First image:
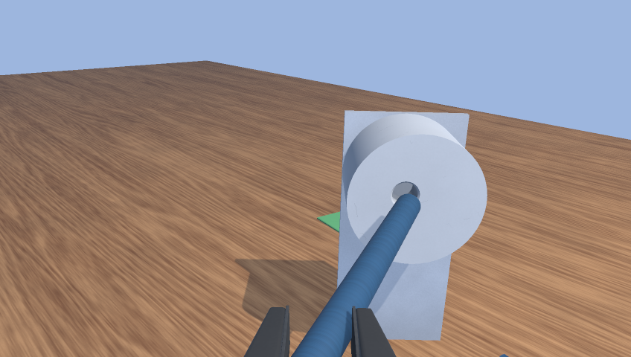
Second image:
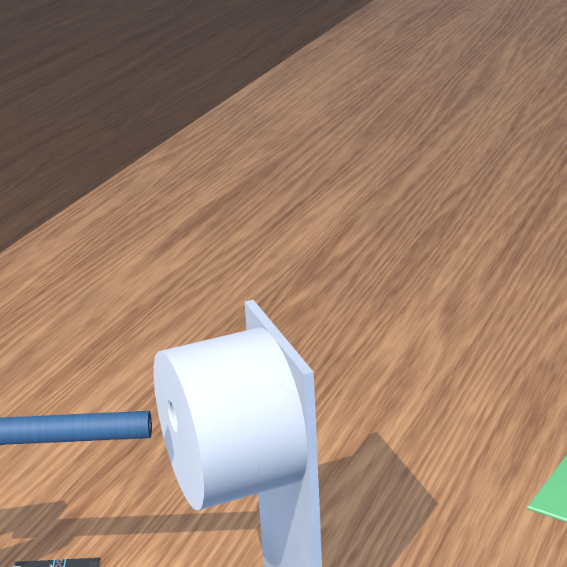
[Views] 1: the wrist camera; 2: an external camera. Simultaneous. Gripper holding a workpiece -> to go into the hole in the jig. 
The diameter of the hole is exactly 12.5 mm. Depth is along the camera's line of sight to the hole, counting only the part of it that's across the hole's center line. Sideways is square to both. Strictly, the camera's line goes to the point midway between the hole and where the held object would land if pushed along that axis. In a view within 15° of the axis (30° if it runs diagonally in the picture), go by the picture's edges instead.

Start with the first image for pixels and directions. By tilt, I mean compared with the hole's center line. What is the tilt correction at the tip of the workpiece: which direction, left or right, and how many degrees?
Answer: Left, 19.9°
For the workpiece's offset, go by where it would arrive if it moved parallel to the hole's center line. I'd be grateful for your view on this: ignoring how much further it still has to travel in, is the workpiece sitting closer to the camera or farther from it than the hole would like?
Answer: farther
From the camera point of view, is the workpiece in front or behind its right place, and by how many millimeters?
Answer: Behind, 1 mm
